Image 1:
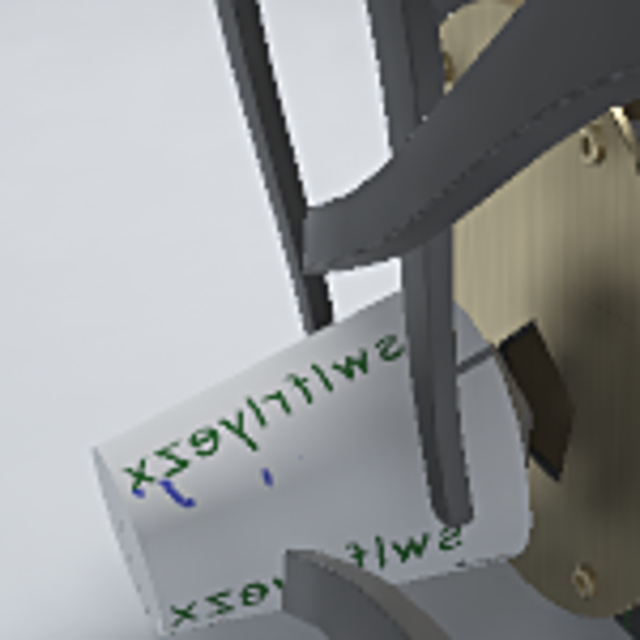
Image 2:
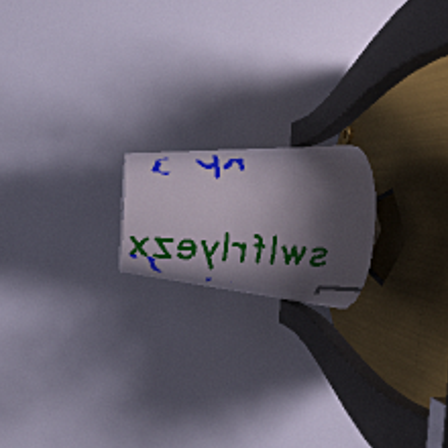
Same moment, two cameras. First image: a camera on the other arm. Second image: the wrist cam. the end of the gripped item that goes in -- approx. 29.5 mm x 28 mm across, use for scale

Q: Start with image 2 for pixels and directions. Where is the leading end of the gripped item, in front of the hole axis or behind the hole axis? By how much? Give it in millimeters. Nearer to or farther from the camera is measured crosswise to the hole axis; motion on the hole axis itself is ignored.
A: 0.6 mm behind

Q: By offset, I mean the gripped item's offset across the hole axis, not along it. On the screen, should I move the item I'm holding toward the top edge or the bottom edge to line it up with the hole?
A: bottom

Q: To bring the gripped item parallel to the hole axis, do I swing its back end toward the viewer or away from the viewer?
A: Toward
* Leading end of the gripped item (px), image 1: (501, 405)
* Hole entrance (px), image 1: (534, 399)
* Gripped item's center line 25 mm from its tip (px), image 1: (385, 447)
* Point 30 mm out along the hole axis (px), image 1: (392, 435)
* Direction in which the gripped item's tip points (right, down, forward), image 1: [0.91, -0.33, 0.24]
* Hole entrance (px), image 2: (378, 236)
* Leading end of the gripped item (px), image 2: (362, 228)
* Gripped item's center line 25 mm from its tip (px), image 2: (291, 224)
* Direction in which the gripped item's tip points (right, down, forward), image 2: [0.95, 0.04, 0.32]
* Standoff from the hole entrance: 6.1 mm
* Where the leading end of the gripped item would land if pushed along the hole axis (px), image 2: (378, 230)
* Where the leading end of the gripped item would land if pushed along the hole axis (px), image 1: (529, 398)

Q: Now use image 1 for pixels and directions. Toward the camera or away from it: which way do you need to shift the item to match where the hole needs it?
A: Toward
